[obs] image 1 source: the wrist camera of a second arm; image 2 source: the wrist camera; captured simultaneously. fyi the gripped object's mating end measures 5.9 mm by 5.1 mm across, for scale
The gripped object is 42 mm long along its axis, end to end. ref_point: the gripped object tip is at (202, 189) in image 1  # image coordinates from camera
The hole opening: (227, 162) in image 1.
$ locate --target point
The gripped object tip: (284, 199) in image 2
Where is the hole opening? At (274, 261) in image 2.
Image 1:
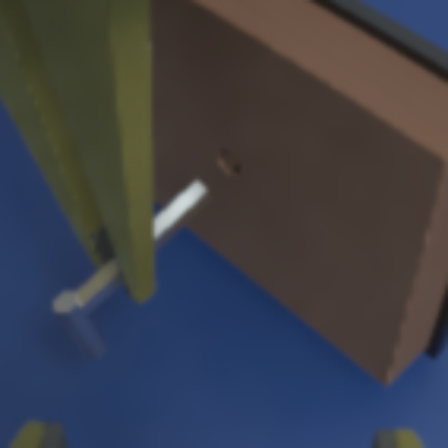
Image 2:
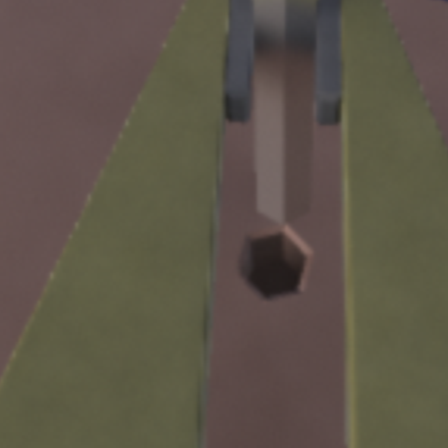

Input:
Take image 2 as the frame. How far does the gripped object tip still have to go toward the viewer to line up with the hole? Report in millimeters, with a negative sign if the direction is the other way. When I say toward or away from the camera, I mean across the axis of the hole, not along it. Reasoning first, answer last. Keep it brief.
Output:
Image 2: tip at (284, 199), hole at (274, 261)
Image 1: tip at (202, 189), hole at (227, 162)
Let g be the gap along the axis, d the offset away from image 2's camera, and s the offset to the right in image 2
s ≈ 0.9 mm
In image 2 it looks 5.4 mm out along the axis: 0.39 g + 0.92 d - 0.01 s = 5.4
In image 1 it looks 7.8 mm out along the axis: 0.88 g + 0.32 d + 0.36 s = 7.8
Solving: g = 7.5 mm, d = 2.7 mm
Answer: 2.7
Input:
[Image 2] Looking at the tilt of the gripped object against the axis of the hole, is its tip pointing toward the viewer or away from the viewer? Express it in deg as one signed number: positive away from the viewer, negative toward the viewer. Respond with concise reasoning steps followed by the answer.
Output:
If it were straight, the gripped object would be seen about 26° from end-on
It's seen about 33° from end-on
Its tail end leans 33 - 26 = 7° away from the viewer, so its tip points toward the viewer
Answer: -7
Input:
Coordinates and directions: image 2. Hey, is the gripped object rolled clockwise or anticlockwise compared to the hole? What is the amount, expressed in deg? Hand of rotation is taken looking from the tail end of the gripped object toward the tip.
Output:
anticlockwise, 14 degrees
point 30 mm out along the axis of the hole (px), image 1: (122, 240)
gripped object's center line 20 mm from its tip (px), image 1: (136, 250)
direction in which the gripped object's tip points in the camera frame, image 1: [0.69, -0.66, 0.31]
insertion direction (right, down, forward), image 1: [0.72, -0.57, 0.40]
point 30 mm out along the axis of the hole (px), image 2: (274, 100)
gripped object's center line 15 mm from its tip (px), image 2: (284, 98)
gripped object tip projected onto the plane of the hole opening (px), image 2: (283, 234)
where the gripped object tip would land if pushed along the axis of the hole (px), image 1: (227, 170)
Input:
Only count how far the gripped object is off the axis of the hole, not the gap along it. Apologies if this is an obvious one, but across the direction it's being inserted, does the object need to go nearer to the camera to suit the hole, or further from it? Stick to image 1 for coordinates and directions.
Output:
nearer
